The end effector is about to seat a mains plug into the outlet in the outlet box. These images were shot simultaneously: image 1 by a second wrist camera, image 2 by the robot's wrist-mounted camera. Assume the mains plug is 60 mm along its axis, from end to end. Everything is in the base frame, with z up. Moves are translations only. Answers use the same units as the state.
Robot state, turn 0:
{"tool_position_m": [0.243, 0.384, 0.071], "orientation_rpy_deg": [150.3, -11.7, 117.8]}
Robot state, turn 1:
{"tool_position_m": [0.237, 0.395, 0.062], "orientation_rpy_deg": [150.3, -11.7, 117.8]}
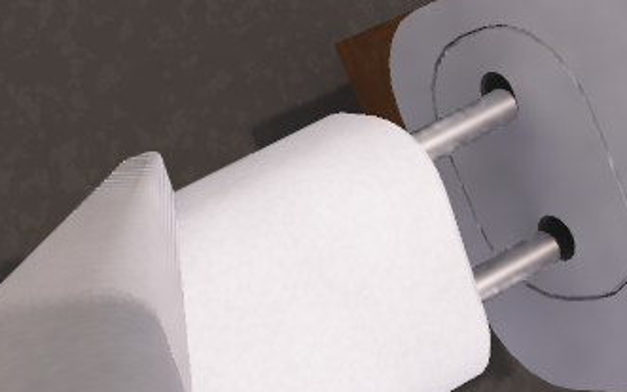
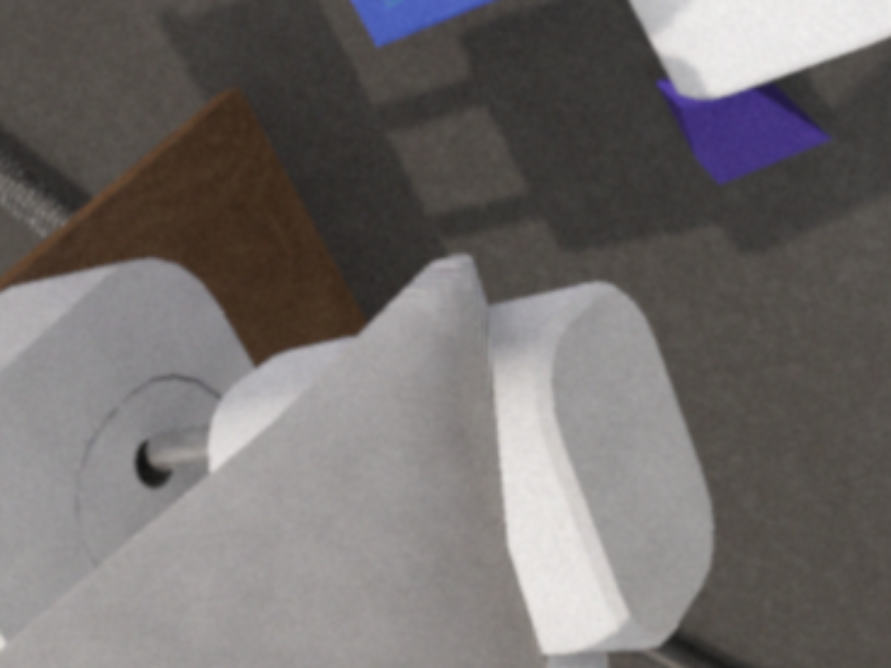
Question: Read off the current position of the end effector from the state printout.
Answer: [0.237, 0.395, 0.062]
